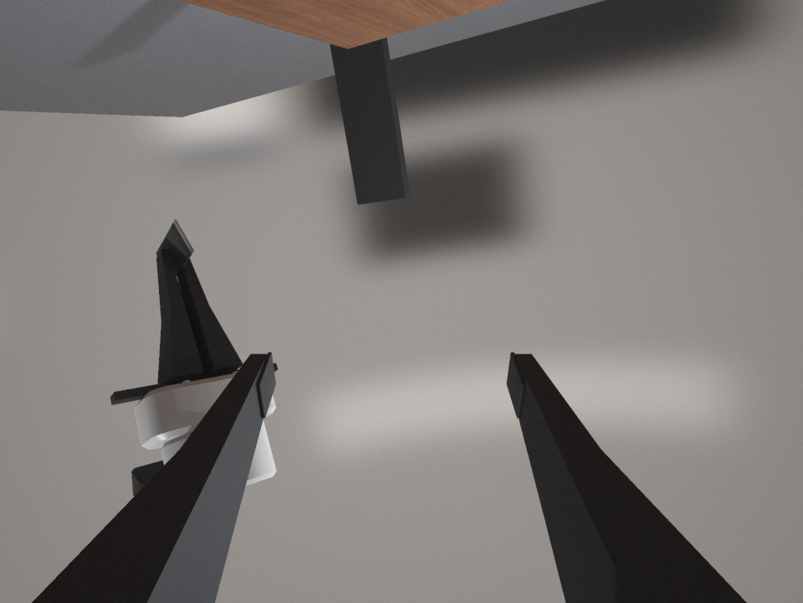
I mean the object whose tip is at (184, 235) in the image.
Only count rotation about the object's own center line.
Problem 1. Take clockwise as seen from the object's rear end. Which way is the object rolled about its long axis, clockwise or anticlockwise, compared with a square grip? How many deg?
clockwise, 17°
